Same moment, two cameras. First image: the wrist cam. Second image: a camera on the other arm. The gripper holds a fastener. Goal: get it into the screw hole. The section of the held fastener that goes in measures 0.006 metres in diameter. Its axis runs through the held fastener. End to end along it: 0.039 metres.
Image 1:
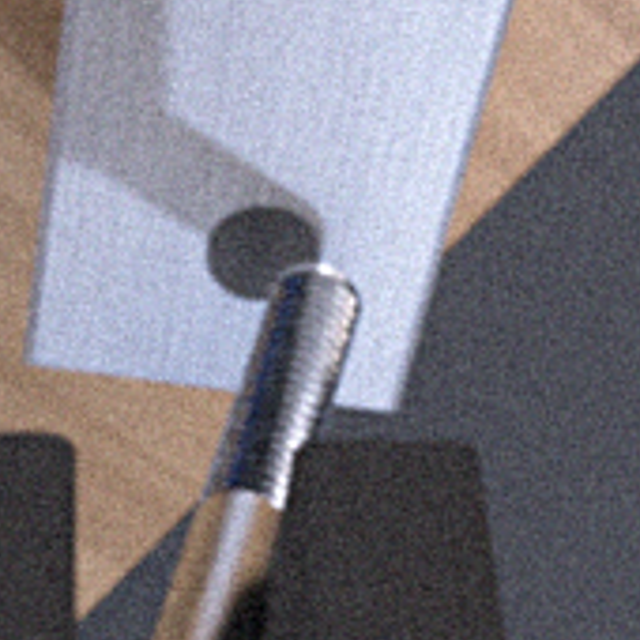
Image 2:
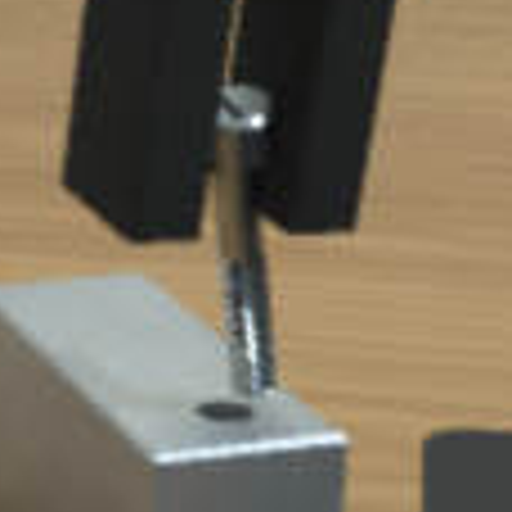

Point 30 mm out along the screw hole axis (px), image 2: (235, 181)
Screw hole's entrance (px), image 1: (262, 254)

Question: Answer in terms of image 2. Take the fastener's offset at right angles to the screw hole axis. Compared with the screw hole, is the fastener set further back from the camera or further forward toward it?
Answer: Further back

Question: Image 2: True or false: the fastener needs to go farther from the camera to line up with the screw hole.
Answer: False
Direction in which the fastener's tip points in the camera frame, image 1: [0.29, -0.78, 0.55]
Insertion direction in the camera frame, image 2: [0.00, 0.94, 0.35]
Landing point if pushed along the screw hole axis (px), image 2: (253, 410)
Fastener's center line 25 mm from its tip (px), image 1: (222, 594)
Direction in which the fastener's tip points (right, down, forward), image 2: [0.15, 0.84, 0.52]

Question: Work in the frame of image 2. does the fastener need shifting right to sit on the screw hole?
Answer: no

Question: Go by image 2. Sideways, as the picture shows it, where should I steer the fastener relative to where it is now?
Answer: Further left
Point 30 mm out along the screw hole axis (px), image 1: (259, 578)
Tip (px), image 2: (254, 387)
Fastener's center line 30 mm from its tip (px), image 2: (234, 175)

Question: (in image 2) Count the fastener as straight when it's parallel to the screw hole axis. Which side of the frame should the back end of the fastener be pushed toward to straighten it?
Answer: Right
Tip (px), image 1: (317, 298)
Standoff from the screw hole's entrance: 0.31 cm
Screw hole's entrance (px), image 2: (225, 411)
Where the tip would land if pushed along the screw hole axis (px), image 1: (316, 269)

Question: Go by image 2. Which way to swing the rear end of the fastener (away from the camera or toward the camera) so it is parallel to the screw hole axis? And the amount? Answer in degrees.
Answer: Away, 12.3°
